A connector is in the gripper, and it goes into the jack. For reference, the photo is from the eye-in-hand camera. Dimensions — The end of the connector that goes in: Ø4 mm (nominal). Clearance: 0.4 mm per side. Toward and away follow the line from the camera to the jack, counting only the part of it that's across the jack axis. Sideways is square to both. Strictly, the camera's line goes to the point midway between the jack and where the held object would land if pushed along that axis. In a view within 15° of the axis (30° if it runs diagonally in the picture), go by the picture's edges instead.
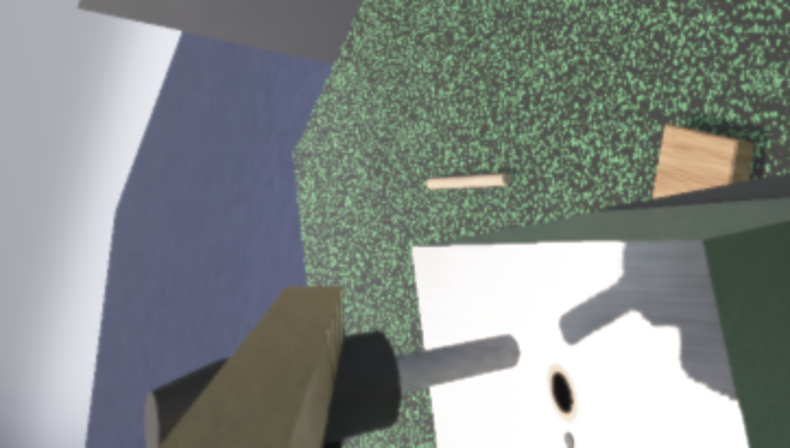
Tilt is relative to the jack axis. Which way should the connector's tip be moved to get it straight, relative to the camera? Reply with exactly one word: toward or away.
toward
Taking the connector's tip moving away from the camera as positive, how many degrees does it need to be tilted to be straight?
-2°
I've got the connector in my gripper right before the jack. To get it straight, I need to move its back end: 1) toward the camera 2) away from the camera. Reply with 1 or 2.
2
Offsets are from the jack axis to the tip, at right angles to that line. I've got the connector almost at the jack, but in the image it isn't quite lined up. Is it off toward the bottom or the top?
top
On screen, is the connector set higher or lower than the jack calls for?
higher
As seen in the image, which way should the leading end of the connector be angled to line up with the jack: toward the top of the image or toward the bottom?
top
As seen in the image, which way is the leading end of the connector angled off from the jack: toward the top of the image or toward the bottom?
bottom
